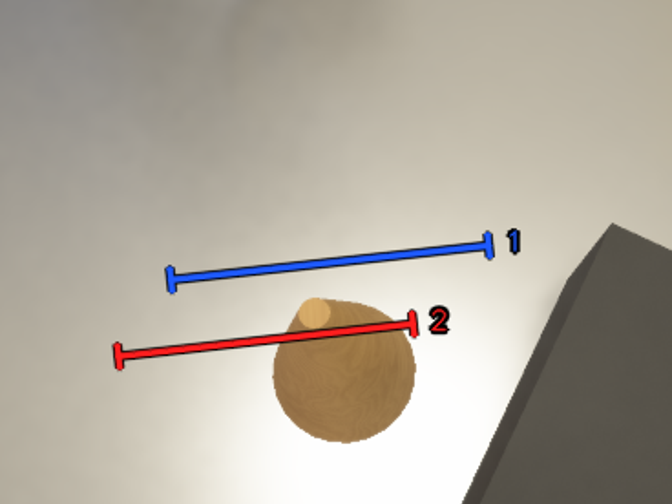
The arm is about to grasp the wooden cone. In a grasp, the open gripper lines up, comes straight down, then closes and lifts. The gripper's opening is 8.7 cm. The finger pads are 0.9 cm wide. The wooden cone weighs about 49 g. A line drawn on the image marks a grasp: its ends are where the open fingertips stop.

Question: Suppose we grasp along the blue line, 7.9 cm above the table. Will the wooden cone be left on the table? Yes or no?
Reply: Yes
